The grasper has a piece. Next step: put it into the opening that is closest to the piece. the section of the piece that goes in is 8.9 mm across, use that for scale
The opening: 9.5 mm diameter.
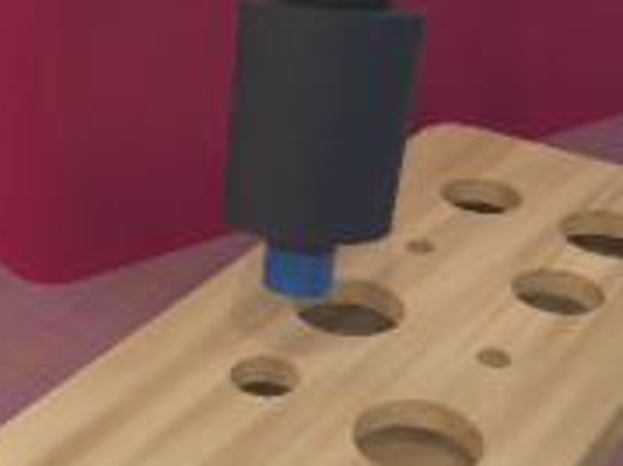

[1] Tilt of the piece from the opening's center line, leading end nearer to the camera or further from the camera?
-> nearer
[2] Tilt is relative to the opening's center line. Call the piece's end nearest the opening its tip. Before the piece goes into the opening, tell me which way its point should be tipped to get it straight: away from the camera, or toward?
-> Away
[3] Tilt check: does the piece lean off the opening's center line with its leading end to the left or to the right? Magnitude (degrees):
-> left, 1.7°
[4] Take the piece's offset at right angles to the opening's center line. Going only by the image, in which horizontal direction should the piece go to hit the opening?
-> Leftward
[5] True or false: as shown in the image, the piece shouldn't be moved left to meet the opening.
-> False
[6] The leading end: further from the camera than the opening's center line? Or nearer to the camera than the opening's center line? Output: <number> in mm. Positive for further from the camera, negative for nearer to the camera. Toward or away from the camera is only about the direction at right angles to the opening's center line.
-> 2.4
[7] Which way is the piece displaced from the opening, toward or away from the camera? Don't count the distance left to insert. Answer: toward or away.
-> away
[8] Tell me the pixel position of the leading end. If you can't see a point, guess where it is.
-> [296, 286]
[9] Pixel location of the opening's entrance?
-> [265, 376]
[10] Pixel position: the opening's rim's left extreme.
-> [229, 373]
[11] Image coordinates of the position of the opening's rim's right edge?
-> [301, 379]
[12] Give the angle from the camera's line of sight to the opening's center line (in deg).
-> 56.4°
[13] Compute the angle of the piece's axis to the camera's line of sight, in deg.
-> 72.3°
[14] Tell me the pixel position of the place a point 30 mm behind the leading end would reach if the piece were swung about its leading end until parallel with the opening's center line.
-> [322, 35]
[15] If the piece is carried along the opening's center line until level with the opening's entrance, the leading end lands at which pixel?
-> [287, 367]
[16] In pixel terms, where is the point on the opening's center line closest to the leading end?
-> [272, 294]
